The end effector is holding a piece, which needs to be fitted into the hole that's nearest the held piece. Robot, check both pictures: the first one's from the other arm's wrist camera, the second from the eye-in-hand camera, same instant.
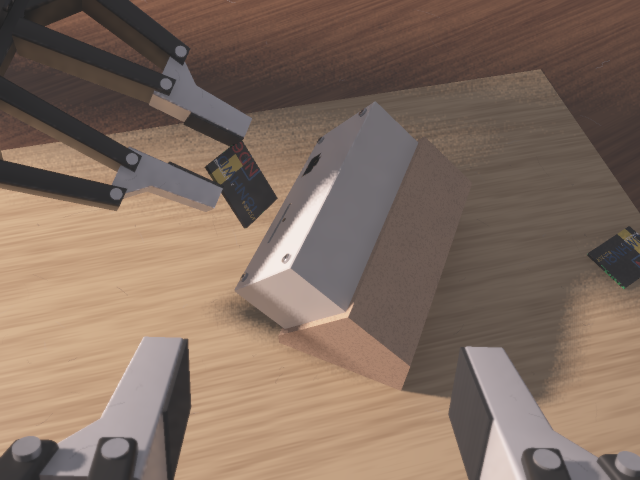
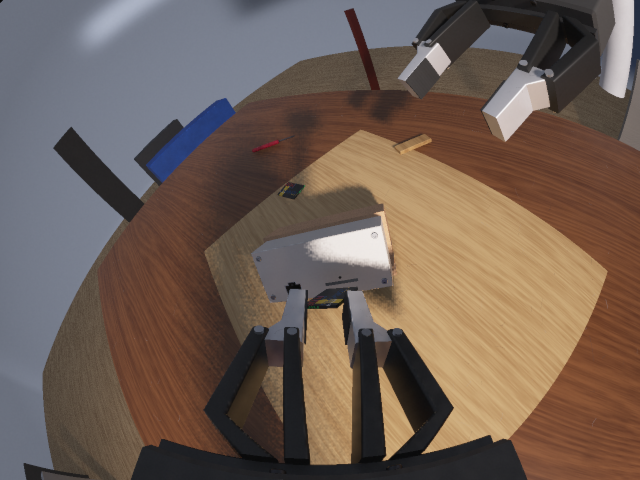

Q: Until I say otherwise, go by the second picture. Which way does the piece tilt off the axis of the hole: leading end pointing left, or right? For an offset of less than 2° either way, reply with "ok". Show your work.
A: Leading end at (341, 289)
30 mm back along its center line: (320, 306)
If it were straight, that would be at (334, 314)
The difference has a component of 15.8 px left
At about 1.72 px/mm, that's 15.8 / 1.72 = 9.2 mm
Its tail end leans asin(9.2 / 30) = 18° that way, so its leading end points right
Final answer: Right
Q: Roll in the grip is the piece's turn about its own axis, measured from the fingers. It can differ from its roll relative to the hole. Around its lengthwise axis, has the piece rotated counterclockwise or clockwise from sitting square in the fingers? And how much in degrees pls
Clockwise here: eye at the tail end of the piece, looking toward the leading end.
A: Counterclockwise, 17°
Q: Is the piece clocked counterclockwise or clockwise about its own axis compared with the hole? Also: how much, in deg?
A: Counterclockwise, 1°
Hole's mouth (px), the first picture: (279, 222)
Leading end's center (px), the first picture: (261, 213)
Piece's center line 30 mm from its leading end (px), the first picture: (225, 156)
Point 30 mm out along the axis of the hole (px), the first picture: (228, 180)
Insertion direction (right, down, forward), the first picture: [0.73, 0.61, 0.32]
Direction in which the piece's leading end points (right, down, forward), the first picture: [0.49, 0.81, 0.32]
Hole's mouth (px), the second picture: (341, 282)
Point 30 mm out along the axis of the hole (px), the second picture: (333, 304)
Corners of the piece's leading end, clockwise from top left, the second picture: (326, 288), (357, 286), (358, 289), (327, 291)
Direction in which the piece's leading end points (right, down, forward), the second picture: [0.49, -0.18, 0.85]
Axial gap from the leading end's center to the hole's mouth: 9.3 mm
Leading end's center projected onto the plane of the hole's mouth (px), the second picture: (343, 282)
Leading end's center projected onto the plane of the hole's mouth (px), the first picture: (277, 225)
